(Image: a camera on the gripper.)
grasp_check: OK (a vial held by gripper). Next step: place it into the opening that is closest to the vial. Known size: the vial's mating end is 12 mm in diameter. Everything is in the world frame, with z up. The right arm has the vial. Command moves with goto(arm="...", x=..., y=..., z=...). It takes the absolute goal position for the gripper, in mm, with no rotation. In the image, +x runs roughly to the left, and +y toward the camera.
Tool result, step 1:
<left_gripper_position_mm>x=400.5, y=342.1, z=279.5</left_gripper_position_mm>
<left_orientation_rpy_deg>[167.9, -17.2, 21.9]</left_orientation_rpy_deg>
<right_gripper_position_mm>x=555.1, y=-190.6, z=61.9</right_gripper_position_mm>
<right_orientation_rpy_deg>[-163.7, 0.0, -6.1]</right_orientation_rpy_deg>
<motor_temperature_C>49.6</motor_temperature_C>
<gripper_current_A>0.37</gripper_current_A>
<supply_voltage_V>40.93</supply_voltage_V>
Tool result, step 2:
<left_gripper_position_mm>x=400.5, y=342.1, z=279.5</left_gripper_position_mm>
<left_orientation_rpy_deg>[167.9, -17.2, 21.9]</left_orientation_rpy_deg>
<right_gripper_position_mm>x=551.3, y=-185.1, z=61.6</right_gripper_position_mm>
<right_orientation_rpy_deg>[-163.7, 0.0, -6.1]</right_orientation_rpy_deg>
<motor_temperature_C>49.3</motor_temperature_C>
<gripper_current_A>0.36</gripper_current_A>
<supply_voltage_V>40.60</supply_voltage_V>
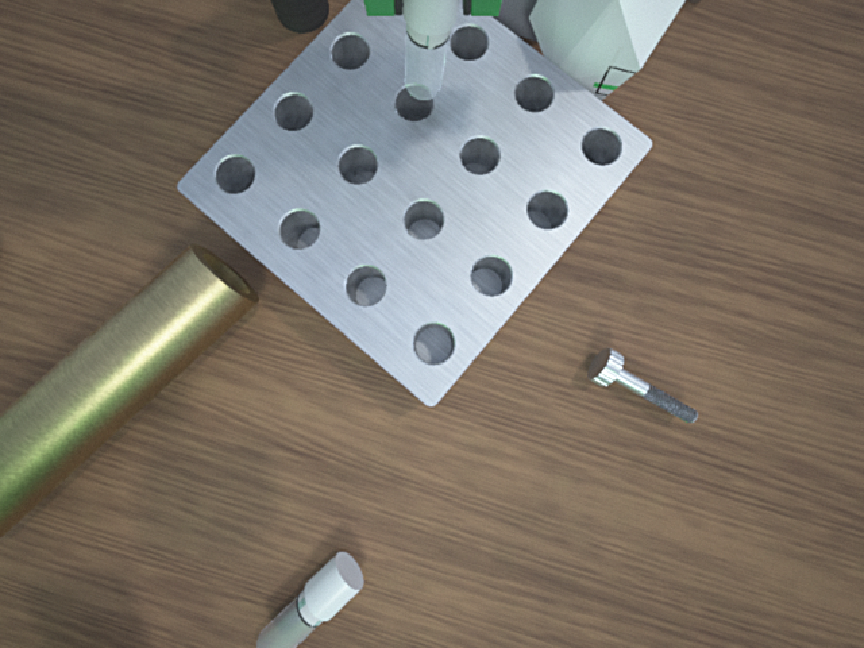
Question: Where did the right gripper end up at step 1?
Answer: x=555.1, y=-190.6, z=61.9
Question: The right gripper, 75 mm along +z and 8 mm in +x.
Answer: goto(arm="right", x=559.3, y=-185.1, z=136.6)
